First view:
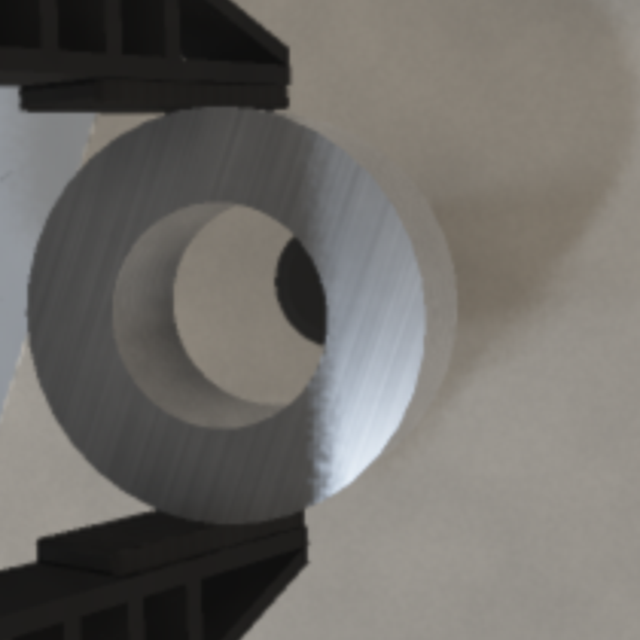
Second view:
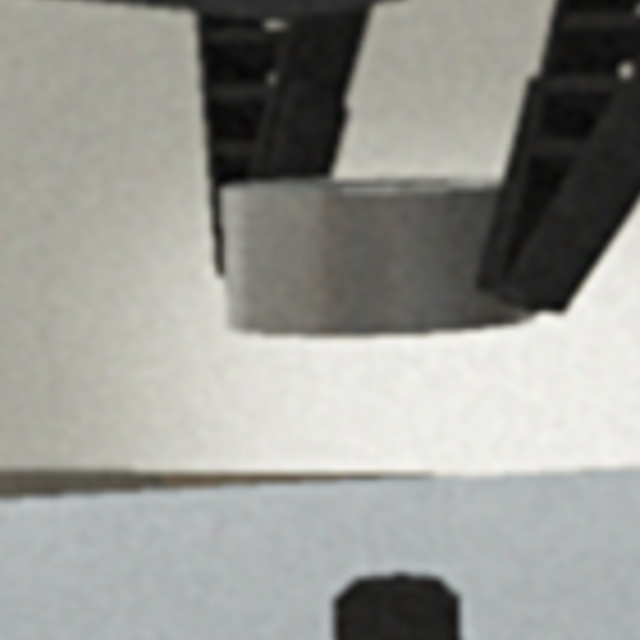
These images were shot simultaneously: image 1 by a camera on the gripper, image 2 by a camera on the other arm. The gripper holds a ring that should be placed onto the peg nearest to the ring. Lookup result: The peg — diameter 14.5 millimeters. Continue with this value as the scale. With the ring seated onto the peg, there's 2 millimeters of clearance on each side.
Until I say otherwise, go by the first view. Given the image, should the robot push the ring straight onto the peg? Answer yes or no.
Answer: Yes. It's lined up and straight, so guide it straight on.
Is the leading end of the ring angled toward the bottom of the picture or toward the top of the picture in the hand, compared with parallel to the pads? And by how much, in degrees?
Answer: 0.0 deg
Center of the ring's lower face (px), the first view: (269,302)
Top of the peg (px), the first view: (334,283)
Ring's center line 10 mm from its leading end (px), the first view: (237,310)
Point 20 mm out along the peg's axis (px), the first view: (284,295)
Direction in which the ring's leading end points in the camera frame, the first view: [0.33, -0.02, 0.94]
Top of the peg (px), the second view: (396,581)
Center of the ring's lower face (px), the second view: (382,324)
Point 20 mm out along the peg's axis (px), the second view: (391,402)
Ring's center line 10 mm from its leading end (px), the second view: (380,233)
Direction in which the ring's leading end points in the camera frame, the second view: [0.03, 0.99, 0.12]
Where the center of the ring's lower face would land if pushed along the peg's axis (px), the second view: (389,582)
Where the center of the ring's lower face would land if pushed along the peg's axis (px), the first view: (343,284)
